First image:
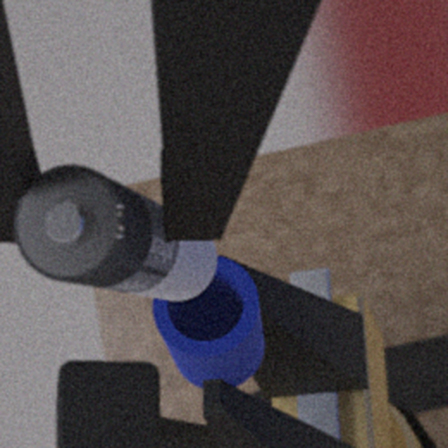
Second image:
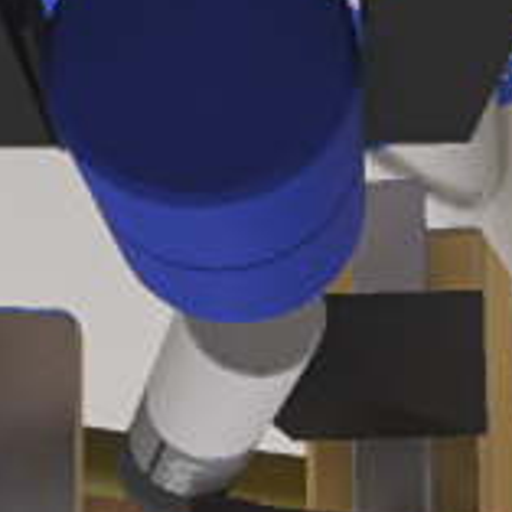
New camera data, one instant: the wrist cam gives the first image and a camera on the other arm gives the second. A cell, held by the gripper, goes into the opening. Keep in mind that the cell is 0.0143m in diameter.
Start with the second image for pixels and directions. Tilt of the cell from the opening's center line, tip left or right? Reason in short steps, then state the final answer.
Tip at (254, 308)
50 mm back along its center line: (175, 468)
If it were straight, that would be at (284, 411)
The difference has a component of 119.6 px left
At about 8.11 px/mm, that's 119.6 / 8.11 = 14.7 mm
Its rear end leans asin(14.7 / 50) = 17° that way, so its tip points right
=> Right
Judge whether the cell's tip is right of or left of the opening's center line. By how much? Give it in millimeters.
Left, 1.2 mm
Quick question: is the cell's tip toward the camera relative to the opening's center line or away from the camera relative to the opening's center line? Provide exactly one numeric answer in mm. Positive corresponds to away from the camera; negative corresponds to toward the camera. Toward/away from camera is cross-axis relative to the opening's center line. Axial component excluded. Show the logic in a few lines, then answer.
The second image: tip at (254, 308), opening at (238, 199)
The first image: tip at (177, 259), opening at (205, 304)
Let g be the gap along the axis, d the offset away from the second image's camera, and s the offset to the right in the second image
s ≈ -1.2 mm
In the second image it looks 10.7 mm out along the axis: 0.33 g - 0.94 d - 0.01 s = 10.7
In the first image it looks -2.3 mm across the axis (right is positive): 0.86 d + 0.5 s = -2.3
Solving: g = 26.8 mm, d = -2.0 mm
=> -2.0
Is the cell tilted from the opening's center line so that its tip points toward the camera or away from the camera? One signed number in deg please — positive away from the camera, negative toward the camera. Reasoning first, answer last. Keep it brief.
Tip at (254, 308)
50 mm back along its center line: (175, 468)
If it were straight, that would be at (284, 411)
The difference has a component of 29.4 px toward the camera
At about 7.91 px/mm, that's 29.4 / 7.91 = 3.7 mm
Its rear end leans asin(3.7 / 50) = 4° that way, so its tip points away from the camera
=> 4
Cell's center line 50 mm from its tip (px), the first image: (67, 222)
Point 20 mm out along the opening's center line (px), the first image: (194, 269)
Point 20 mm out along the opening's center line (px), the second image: (256, 266)
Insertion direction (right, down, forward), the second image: [0.01, -0.28, -0.96]
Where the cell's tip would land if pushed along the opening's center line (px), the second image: (231, 225)
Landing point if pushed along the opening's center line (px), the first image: (194, 308)
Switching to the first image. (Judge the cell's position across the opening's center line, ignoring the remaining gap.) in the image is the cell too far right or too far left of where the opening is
too far left
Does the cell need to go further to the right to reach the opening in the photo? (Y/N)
Y
